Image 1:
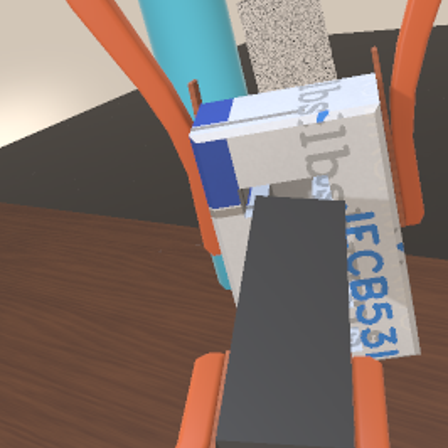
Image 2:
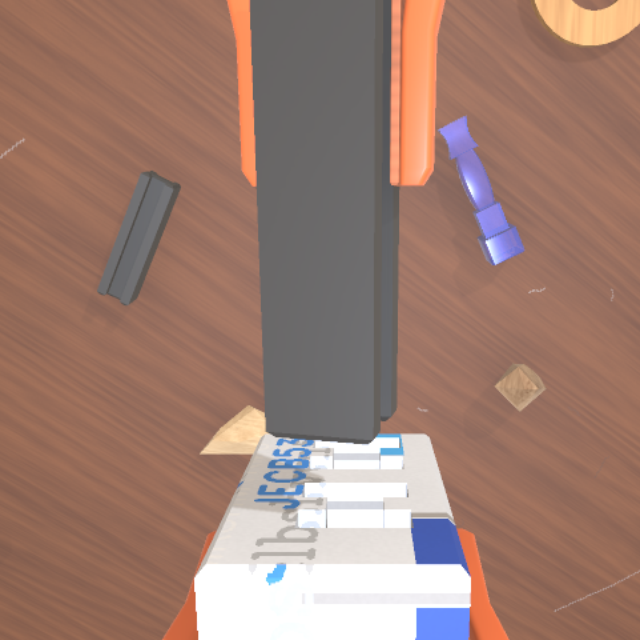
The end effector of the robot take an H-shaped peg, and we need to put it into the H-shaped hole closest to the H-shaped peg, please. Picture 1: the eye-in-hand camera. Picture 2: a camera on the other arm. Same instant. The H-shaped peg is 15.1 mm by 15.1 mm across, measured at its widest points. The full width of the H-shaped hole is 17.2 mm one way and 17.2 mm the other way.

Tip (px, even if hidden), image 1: (297, 233)
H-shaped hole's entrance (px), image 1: (291, 221)
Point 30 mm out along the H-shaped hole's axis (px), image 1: (284, 312)
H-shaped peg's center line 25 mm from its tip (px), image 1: (292, 318)
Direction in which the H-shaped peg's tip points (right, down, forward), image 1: [0.03, -0.46, 0.89]
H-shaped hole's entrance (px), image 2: (354, 503)
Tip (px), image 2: (334, 426)
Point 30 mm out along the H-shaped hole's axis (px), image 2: (354, 312)
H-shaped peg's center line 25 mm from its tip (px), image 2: (332, 250)
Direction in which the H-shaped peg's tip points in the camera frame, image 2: [0.00, 0.97, 0.24]
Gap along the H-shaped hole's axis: 14.2 mm
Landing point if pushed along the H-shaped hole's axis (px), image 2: (335, 517)
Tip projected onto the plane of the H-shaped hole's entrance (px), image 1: (300, 196)

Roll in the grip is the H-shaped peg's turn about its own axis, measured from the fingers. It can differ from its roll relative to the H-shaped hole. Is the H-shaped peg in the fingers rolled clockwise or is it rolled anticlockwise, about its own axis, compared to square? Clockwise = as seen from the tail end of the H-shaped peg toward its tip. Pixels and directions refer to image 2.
Clockwise

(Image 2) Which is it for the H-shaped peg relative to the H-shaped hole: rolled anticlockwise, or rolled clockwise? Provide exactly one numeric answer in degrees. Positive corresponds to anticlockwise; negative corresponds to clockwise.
-14

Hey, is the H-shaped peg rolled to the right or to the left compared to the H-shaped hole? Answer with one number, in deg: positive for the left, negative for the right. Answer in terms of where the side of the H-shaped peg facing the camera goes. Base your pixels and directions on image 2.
14

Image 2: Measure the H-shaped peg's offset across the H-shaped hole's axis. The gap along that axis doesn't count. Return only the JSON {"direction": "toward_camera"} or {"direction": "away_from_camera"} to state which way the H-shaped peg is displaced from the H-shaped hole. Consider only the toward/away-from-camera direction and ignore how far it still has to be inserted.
{"direction": "toward_camera"}

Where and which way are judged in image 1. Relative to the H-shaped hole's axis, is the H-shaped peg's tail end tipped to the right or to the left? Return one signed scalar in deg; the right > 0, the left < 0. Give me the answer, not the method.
0
